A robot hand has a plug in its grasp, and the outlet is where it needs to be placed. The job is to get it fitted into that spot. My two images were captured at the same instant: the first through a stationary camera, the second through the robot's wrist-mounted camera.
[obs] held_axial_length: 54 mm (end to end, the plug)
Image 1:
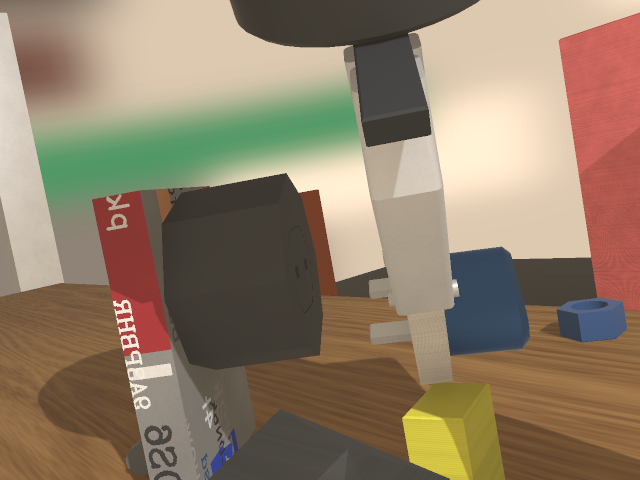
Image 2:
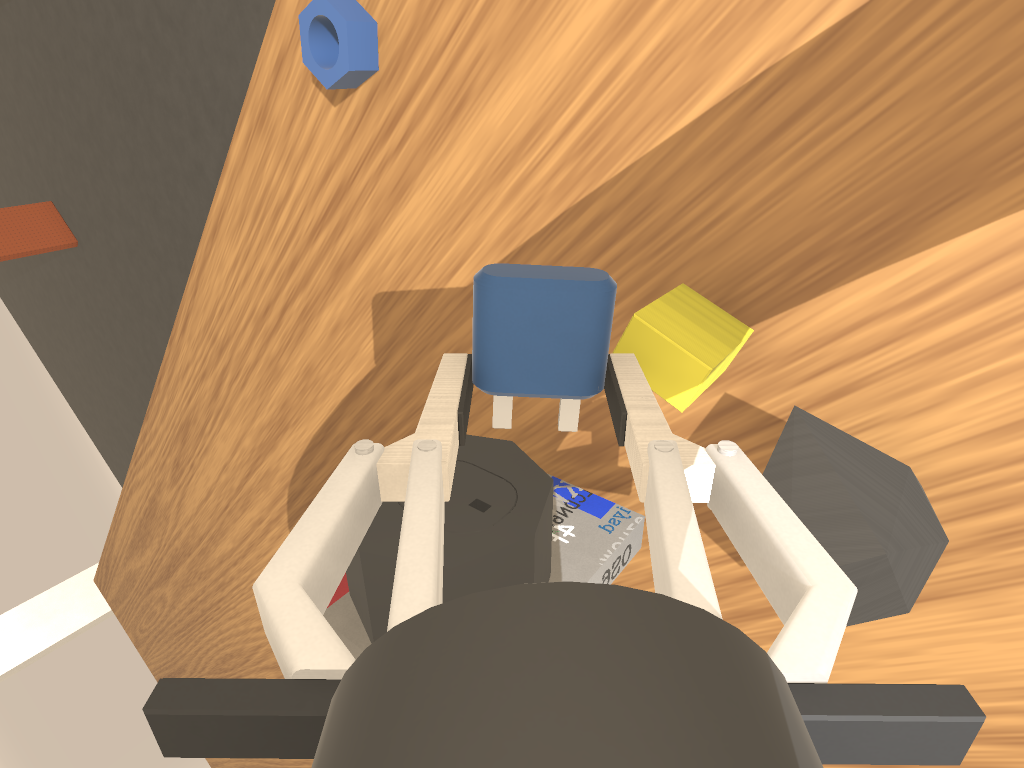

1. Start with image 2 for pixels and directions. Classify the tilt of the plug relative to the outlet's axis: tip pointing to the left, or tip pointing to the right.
Left

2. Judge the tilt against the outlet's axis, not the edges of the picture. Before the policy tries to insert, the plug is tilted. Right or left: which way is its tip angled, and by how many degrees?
Left, 3 degrees

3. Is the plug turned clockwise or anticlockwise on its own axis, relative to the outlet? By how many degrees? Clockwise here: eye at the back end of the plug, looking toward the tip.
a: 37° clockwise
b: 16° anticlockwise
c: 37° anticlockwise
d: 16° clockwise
c

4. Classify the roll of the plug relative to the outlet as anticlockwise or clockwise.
Anticlockwise

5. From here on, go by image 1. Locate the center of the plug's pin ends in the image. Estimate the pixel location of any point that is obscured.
(369, 311)

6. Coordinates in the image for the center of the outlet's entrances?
(301, 268)

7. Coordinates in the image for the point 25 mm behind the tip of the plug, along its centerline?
(437, 303)

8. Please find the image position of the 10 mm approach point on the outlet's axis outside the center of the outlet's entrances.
(325, 264)

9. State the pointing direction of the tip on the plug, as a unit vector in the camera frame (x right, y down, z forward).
[-0.97, 0.14, 0.19]

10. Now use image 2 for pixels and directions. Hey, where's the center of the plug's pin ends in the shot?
(534, 427)

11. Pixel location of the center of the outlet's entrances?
(456, 493)

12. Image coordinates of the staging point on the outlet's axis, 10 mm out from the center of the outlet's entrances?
(455, 470)

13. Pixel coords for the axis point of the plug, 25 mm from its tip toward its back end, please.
(539, 360)

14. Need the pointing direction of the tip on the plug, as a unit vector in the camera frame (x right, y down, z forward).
[-0.04, 0.88, 0.47]

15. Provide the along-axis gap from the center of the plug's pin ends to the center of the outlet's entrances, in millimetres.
26.5 mm

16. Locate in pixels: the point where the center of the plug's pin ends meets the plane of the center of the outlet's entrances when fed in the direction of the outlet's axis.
(533, 491)

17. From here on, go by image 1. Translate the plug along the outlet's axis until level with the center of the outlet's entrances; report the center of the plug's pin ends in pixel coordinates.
(301, 321)
